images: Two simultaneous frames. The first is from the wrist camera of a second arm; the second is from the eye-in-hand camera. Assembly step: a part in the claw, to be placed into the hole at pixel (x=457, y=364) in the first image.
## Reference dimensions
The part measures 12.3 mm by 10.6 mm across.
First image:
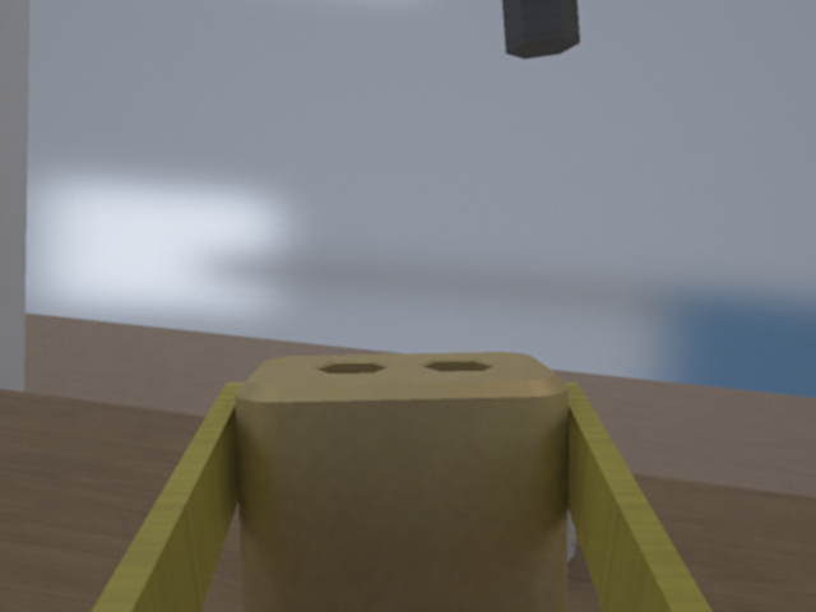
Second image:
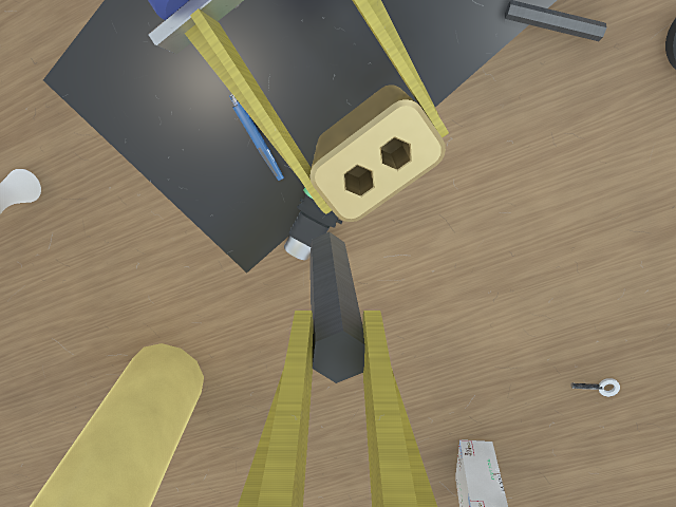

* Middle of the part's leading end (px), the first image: x=542, y=48
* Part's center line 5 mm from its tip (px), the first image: x=540, y=17
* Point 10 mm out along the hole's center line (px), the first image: x=457, y=307
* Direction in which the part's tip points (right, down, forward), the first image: [0.09, 0.99, 0.08]
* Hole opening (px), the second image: x=358, y=181
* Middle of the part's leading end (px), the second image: x=327, y=249
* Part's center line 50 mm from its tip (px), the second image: x=335, y=320
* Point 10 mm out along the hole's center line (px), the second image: x=359, y=187
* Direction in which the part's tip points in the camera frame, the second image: [-0.05, -0.32, 0.95]
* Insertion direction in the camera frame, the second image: [0.02, -0.36, 0.93]
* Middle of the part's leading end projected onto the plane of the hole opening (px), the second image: x=330, y=202
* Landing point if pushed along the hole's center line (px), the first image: x=540, y=362
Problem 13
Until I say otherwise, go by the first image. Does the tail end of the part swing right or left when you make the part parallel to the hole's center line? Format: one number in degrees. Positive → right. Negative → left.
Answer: 4.3
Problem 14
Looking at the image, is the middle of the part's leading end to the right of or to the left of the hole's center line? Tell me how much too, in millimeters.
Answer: Right, 14.3 mm
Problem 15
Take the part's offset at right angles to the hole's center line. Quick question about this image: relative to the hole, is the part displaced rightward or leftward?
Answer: It's displaced rightward.
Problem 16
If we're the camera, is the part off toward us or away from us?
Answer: away from us
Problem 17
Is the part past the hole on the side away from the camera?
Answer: Yes
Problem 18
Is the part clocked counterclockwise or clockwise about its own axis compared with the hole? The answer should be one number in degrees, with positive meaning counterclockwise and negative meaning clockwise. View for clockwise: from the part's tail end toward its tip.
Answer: -14.0
